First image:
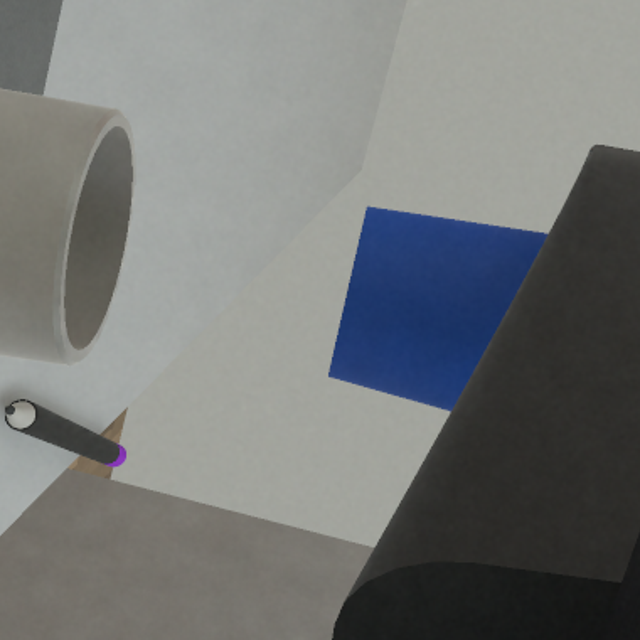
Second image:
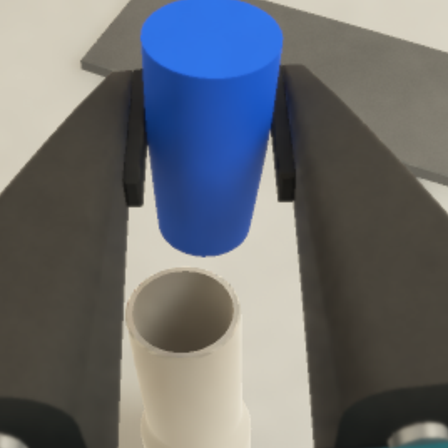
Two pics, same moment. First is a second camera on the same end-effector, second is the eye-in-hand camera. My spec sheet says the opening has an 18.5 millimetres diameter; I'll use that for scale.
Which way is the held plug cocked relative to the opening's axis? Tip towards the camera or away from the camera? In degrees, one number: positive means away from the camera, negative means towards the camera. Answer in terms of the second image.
0

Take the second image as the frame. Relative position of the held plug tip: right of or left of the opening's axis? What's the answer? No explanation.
Right

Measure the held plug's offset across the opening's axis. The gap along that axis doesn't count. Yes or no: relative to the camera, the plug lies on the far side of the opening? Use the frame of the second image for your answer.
Yes

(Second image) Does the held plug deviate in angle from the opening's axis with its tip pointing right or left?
Left

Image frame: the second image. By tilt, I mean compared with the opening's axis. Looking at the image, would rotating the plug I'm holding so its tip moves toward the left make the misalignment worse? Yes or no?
Yes
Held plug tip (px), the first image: [347, 290]
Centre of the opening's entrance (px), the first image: [101, 237]
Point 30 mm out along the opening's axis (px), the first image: [464, 296]
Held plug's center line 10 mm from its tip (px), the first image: [458, 314]
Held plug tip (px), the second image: [204, 221]
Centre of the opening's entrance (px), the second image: [182, 310]
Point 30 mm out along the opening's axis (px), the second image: [171, 198]
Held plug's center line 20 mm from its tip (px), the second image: [208, 132]
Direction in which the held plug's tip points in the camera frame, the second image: [-0.02, 0.80, 0.59]
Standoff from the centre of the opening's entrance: 2.00 cm
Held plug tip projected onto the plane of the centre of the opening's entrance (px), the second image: [208, 292]
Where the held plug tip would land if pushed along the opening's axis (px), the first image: [115, 253]

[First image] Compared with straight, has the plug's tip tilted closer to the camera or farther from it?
Closer to the camera.

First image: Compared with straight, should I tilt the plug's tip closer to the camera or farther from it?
Farther from the camera.

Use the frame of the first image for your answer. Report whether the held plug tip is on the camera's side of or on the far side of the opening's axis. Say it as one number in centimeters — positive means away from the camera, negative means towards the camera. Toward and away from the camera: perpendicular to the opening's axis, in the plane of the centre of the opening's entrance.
0.61
